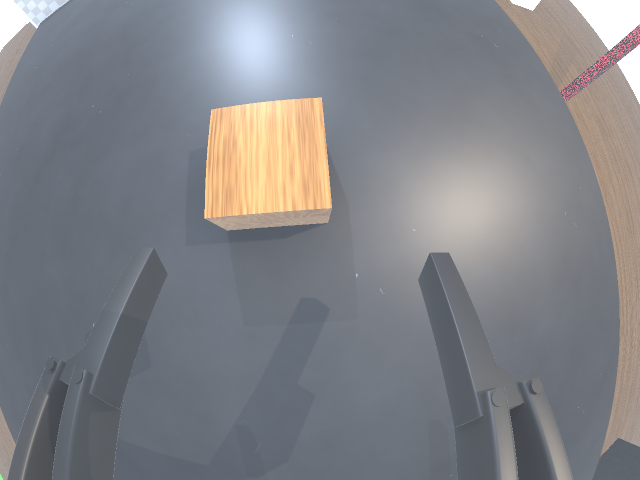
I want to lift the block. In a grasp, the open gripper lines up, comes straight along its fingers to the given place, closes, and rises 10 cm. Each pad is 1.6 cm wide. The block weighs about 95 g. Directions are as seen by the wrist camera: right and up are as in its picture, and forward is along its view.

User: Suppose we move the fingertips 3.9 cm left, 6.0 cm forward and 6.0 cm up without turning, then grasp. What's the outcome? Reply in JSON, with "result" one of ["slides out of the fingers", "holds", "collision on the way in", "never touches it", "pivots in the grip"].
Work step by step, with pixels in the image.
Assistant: Open fingertips: [165, 164] and [321, 159]
Their height above the table: 1.2 cm
Way in: a finger hits the block at [322, 208].
Answer: {"result": "collision on the way in"}

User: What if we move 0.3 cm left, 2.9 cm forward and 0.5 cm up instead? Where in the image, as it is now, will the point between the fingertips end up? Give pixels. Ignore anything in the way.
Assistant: [286, 250]

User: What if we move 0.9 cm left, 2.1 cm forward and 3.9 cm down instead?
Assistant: [274, 343]

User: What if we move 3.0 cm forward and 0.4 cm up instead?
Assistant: [294, 252]

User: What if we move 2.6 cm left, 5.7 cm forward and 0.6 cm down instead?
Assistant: [255, 267]

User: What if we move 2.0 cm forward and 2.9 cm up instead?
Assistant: [292, 196]

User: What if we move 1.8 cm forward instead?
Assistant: [291, 262]

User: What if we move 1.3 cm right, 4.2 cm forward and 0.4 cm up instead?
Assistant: [321, 250]

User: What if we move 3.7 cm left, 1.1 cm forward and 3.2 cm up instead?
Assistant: [207, 190]
